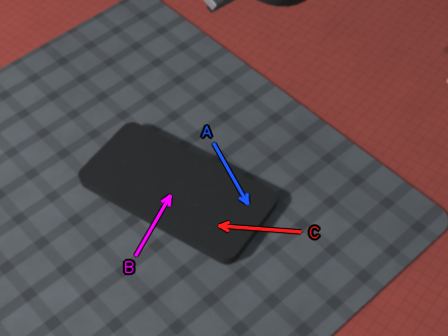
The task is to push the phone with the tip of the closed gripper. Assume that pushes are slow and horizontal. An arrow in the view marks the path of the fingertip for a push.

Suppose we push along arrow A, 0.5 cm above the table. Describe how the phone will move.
It slides, and turns clockwise by about 15° (seen from above).

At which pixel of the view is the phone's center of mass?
(176, 188)

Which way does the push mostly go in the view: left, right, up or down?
down
